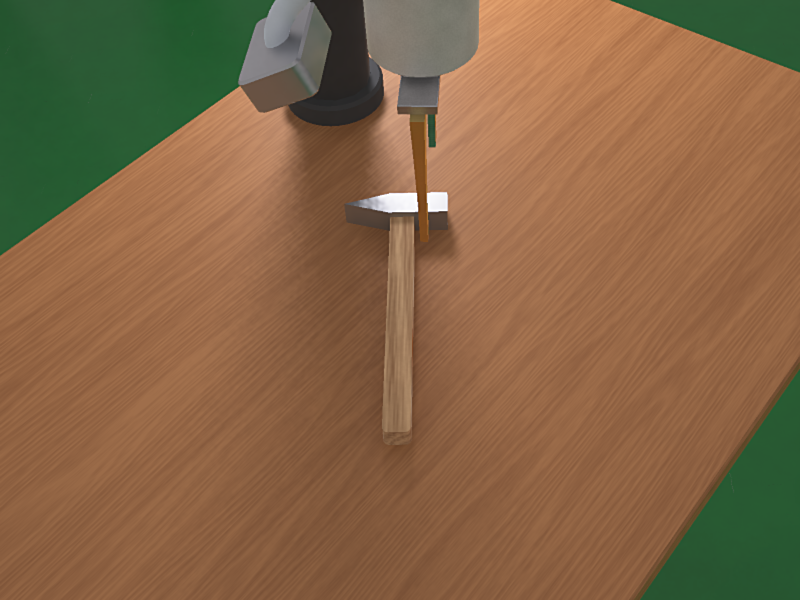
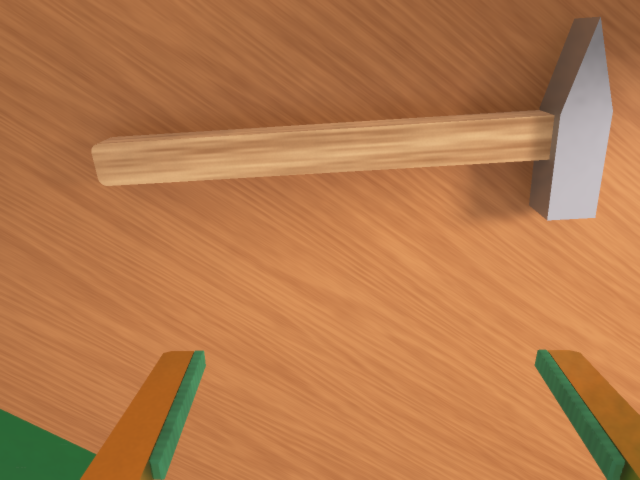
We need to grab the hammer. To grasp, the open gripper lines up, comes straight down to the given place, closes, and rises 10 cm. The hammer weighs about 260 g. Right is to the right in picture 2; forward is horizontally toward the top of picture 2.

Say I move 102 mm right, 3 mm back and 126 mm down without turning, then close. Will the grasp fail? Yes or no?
No

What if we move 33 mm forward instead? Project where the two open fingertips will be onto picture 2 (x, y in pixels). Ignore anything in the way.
(191, 230) and (561, 228)

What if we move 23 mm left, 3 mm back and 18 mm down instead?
(137, 327) and (421, 327)

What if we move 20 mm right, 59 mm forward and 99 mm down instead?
(302, 69) and (509, 67)

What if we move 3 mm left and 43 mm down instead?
(227, 274) and (471, 273)
